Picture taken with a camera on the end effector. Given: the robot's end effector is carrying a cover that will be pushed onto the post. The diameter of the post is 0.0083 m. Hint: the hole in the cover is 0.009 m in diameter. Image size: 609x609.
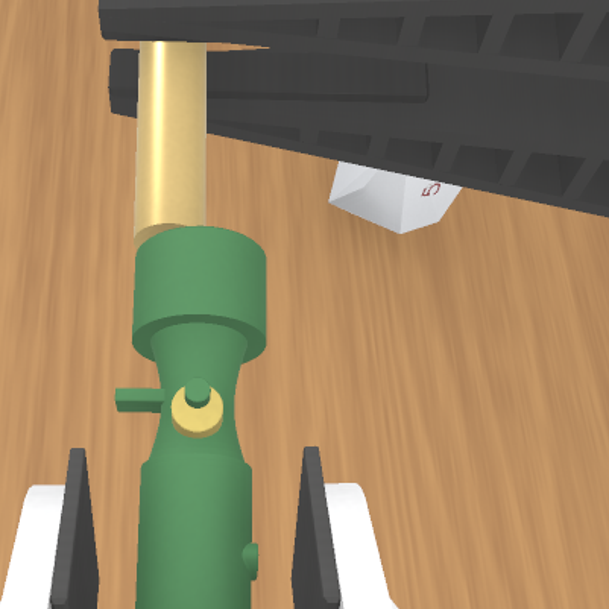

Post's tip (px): [169, 242]
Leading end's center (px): [200, 258]
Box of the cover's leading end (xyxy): [135, 224, 266, 289]
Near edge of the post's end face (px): [169, 223]
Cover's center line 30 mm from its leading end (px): [195, 515]
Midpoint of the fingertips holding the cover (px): [194, 516]
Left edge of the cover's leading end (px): [135, 257]
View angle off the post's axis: 59°
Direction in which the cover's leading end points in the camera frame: [0.02, -0.95, 0.30]
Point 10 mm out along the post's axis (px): [168, 321]
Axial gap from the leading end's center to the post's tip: 2.5 mm
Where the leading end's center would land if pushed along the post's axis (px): [201, 239]
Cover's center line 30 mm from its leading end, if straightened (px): [199, 514]
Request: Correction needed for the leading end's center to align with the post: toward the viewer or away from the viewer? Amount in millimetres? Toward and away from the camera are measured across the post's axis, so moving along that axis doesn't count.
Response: Away, 0.9 mm
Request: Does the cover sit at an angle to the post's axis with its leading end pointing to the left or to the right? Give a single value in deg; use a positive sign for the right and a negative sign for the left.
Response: 1
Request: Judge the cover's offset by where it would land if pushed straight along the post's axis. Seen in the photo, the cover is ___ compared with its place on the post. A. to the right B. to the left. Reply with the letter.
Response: A
